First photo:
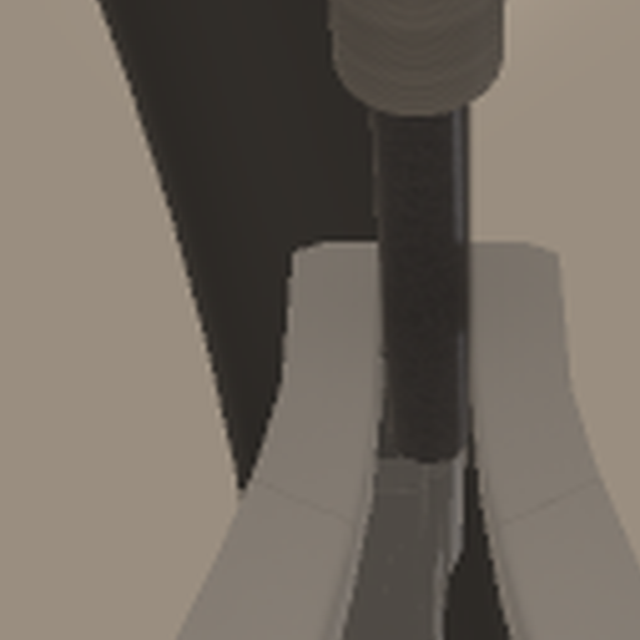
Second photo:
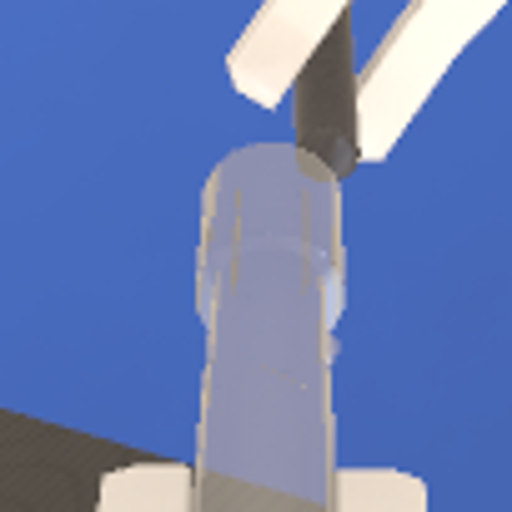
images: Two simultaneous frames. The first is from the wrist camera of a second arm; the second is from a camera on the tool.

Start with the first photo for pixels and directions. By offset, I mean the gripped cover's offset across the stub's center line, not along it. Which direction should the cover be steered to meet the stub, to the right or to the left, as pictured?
It should be steered to the right.
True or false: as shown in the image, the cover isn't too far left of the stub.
False
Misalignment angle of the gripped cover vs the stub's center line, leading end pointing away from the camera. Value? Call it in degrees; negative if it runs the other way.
1
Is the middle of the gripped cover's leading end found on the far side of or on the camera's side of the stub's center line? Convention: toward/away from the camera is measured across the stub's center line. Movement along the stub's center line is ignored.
Far side
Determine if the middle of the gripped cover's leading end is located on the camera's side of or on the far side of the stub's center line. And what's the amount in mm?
Far side, 5 mm
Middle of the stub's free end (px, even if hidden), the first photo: (429, 431)
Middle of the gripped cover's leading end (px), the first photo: (386, 423)
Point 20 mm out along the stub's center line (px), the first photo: (432, 540)
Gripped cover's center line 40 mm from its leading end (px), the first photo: (388, 627)
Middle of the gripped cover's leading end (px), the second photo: (272, 200)
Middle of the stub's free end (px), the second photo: (327, 158)
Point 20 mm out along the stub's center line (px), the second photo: (331, 250)
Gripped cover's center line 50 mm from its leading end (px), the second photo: (265, 464)
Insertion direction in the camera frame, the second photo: [0.03, -0.52, 0.85]
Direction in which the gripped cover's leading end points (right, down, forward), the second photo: [0.03, -0.49, 0.87]
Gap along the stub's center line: 7 mm
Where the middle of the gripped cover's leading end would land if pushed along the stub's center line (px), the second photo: (272, 171)
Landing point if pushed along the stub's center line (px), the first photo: (384, 385)
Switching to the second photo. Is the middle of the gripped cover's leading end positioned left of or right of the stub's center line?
Left
